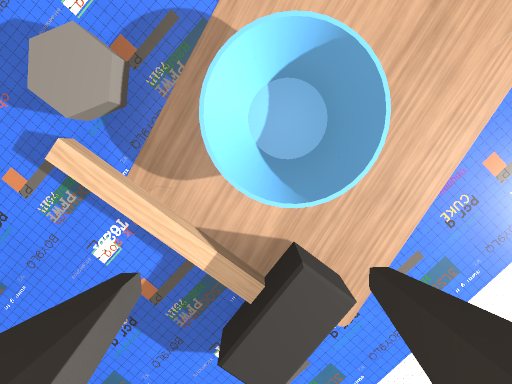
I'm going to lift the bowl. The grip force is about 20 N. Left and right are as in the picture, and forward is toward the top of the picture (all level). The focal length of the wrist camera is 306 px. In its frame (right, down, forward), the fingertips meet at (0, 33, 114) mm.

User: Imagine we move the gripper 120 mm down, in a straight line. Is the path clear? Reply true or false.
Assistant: true

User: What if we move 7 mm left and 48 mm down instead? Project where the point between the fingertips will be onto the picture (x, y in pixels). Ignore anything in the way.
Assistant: (241, 239)

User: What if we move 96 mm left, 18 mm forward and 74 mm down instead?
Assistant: (93, 198)
